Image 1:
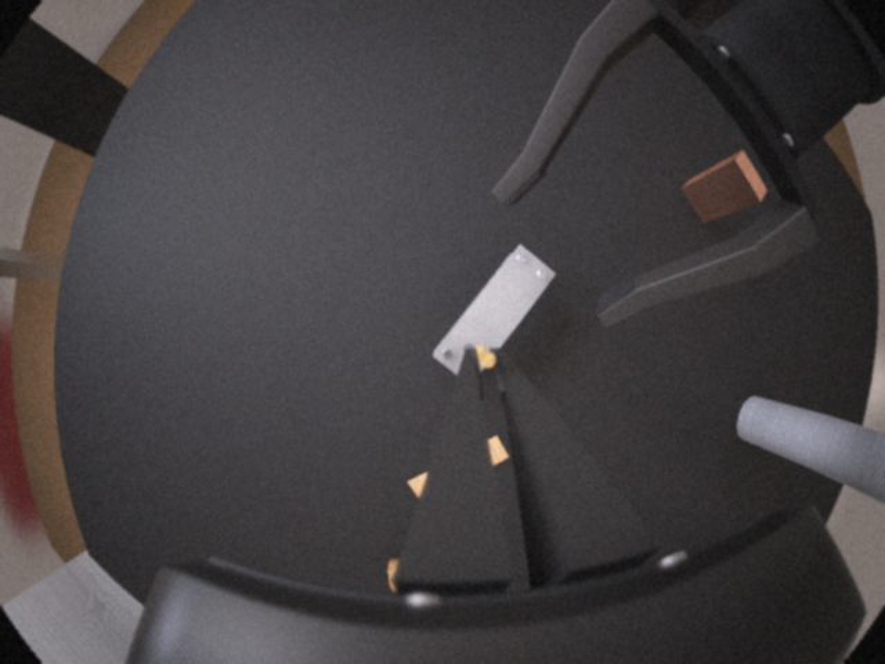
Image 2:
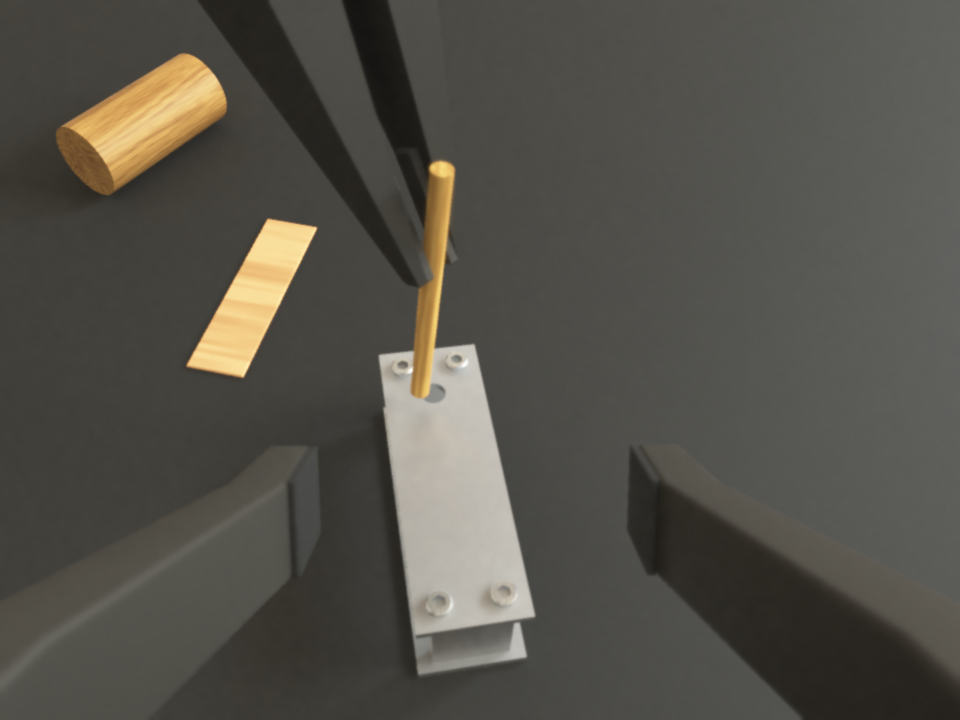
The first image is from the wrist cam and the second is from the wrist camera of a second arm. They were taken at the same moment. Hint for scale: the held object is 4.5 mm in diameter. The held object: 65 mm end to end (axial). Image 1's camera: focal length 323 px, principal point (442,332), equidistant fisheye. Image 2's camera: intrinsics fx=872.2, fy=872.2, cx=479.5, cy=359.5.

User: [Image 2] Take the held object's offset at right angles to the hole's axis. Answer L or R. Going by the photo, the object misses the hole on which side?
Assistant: L

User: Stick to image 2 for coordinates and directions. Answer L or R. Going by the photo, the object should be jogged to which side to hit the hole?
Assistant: R

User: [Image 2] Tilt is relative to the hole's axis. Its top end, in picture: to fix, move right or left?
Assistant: left

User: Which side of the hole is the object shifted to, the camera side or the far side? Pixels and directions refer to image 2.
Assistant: The camera side, 3.2 mm.

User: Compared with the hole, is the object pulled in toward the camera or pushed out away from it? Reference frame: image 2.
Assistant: Pulled in
